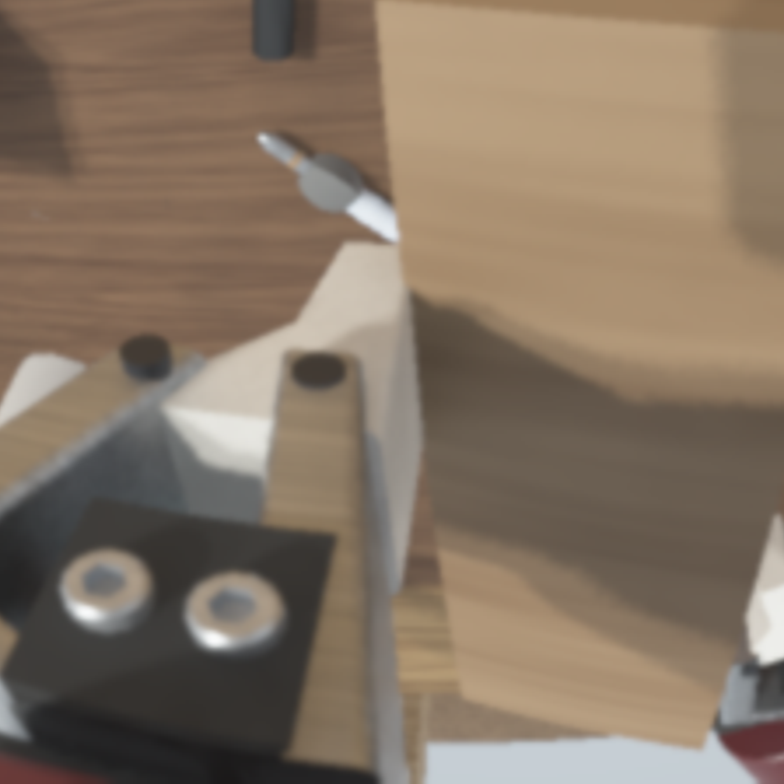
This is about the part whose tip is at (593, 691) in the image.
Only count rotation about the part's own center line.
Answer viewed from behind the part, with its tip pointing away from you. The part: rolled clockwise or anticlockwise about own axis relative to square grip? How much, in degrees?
19° clockwise
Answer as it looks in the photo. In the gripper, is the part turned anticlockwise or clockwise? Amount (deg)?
19° clockwise
